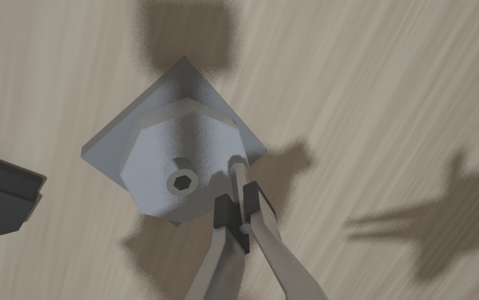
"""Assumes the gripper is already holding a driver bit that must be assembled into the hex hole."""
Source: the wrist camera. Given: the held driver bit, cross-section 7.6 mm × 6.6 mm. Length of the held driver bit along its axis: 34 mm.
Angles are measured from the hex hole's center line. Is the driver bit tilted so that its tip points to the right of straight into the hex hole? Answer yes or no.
yes
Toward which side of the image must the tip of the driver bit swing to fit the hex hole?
Left
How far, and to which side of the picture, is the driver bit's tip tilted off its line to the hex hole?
14° to the right
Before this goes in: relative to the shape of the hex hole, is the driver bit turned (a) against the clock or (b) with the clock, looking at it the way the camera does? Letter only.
b
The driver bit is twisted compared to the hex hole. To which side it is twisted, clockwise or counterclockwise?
Clockwise
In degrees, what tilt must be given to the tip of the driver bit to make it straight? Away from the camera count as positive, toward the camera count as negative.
+5°
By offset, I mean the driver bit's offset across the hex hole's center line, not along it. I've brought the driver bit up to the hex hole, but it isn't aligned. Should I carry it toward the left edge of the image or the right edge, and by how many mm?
The left edge, 24.8 mm
